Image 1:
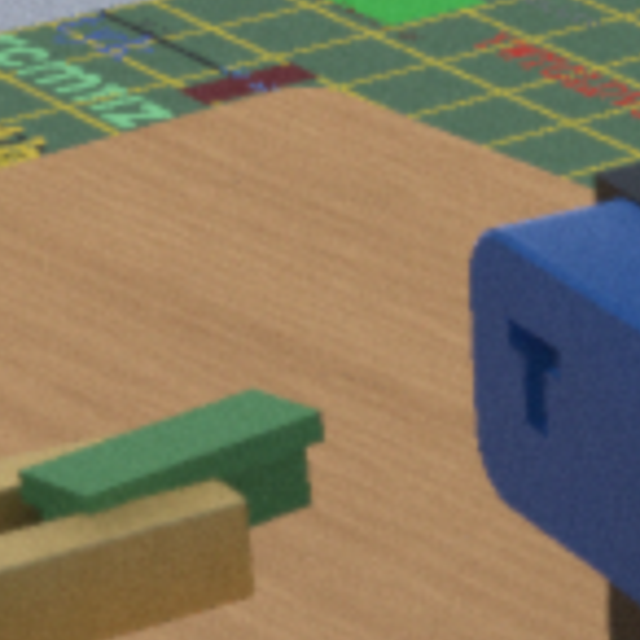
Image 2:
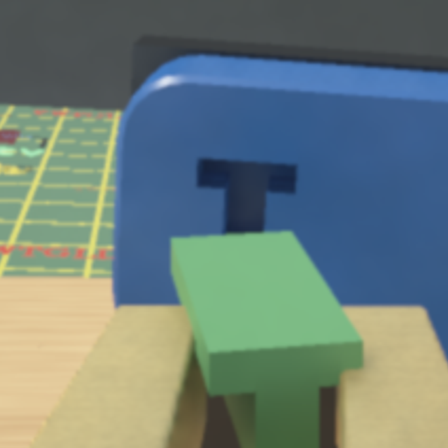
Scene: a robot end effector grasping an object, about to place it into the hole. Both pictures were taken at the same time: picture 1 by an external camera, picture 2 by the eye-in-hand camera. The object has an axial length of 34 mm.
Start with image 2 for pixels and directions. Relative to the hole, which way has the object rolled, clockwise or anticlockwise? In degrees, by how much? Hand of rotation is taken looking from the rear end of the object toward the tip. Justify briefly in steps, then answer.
Across its tip, its midline runs from (172, 296) to (291, 288)
Matched to the hole, that would run from (172, 292) to (291, 292)
So it's rolled about 4° anticlockwise
Answer: Anticlockwise, 4°

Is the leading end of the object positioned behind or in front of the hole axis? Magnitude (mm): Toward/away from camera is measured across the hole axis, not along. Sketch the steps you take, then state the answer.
Image 2: tip at (232, 292), hole at (244, 209)
Image 1: tip at (293, 449), hole at (534, 382)
Let g be the gap along the axis, d the offset away from image 2's camera, and s the offset to the right in image 2
s ≈ 0.7 mm
In image 2 it looks 9.6 mm out along the axis: 0.26 g + 0.96 d - 0.01 s = 9.6
In image 1 it looks 31.1 mm out along the axis: 0.91 g + 0.24 d - 0.35 s = 31.1
Solving: g = 34.3 mm, d = 0.7 mm
Answer: Behind, 0.7 mm
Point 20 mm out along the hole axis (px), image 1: (395, 417)
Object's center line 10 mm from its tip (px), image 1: (227, 474)
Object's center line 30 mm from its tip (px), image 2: (278, 399)
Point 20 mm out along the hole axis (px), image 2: (235, 250)
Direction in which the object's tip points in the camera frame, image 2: [-0.20, -0.26, 0.95]
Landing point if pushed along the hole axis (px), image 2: (248, 214)
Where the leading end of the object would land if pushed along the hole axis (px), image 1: (537, 387)
